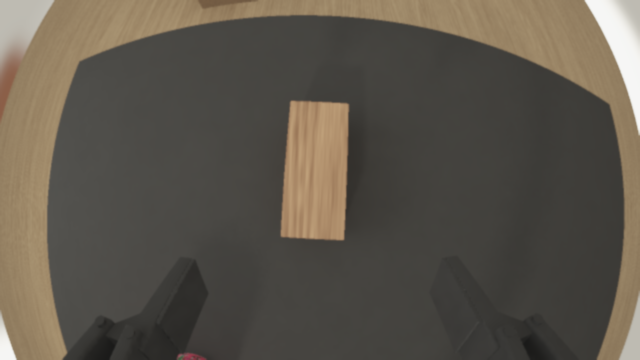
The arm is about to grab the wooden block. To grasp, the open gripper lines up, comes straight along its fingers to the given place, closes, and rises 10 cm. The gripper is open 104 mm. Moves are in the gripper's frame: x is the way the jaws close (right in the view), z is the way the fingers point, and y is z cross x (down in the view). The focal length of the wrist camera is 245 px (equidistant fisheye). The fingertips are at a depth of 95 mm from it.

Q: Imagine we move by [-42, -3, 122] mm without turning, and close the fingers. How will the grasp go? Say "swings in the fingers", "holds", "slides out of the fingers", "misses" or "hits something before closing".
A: hits something before closing

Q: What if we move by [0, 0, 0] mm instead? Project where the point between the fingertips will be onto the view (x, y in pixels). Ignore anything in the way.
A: [318, 284]

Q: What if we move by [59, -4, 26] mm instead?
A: [429, 236]

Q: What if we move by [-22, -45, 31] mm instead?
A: [269, 156]

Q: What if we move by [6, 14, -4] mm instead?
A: [333, 311]

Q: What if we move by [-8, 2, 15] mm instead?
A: [300, 263]

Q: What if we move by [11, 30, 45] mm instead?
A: [335, 264]

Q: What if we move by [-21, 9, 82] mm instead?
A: [289, 208]

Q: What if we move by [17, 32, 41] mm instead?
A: [346, 270]
